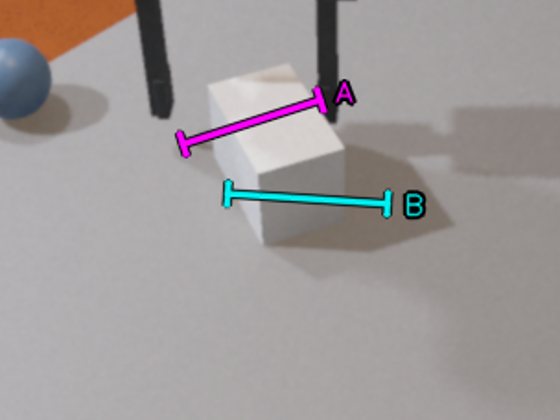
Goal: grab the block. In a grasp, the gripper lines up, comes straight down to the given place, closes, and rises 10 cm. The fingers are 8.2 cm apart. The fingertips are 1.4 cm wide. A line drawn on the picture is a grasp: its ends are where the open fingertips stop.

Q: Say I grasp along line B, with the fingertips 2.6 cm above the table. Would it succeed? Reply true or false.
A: false
